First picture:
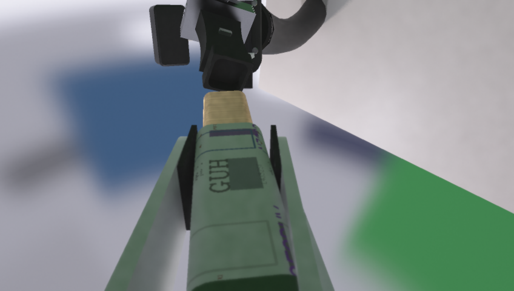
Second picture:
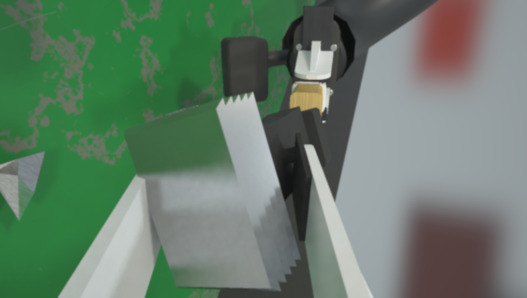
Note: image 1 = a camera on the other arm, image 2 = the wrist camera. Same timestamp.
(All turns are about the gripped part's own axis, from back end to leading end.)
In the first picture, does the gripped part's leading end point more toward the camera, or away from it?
toward
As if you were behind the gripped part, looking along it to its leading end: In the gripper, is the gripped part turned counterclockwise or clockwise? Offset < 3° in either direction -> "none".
counterclockwise
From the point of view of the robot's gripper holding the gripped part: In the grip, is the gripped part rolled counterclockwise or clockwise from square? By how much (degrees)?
counterclockwise, 18°
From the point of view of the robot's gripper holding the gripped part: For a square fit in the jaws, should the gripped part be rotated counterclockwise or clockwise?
clockwise
